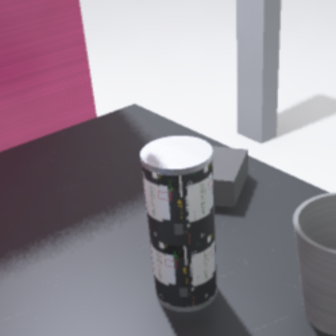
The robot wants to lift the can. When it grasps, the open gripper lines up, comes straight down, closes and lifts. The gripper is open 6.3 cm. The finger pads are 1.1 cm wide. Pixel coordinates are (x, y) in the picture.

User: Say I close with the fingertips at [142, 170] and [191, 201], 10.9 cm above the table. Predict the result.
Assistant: It's held firmly, and lifts cleanly.
